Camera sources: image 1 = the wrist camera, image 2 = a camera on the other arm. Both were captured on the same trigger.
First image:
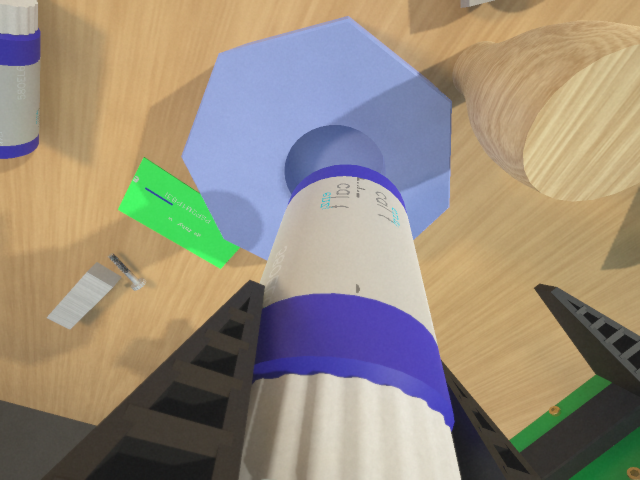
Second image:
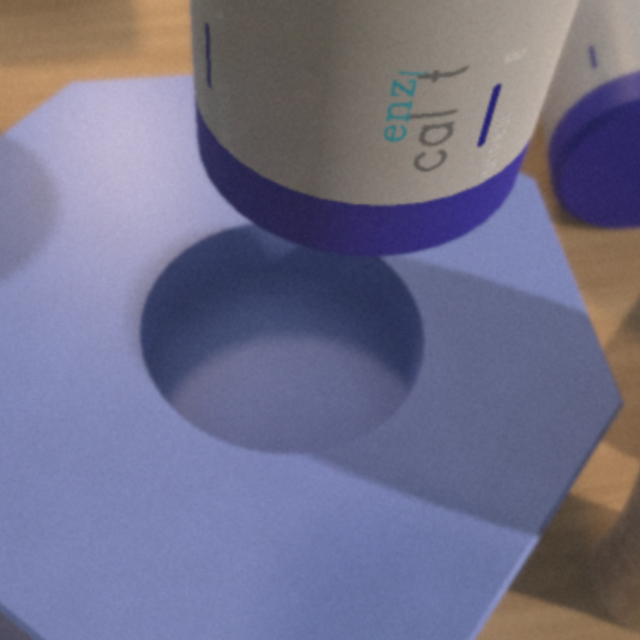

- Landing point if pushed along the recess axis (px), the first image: (346, 166)

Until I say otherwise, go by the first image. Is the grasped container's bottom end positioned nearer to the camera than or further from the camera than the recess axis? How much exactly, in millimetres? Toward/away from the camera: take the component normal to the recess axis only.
Nearer, 5 mm

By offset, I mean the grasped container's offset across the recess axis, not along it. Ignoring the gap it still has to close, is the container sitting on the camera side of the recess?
Yes
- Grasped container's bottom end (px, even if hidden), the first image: (345, 216)
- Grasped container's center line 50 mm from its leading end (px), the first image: (338, 337)
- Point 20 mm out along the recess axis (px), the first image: (332, 196)
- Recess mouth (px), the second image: (282, 328)
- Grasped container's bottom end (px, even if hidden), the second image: (356, 146)

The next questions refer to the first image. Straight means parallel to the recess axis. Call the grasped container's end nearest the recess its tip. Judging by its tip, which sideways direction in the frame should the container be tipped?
Left
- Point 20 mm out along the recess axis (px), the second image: (290, 250)

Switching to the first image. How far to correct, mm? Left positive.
5 mm

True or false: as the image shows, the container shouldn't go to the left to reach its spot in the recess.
False
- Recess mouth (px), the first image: (334, 175)
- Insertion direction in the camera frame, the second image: [-0.04, 0.51, 0.86]
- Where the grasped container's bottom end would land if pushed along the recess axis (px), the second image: (325, 333)
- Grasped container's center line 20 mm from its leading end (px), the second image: (376, 8)
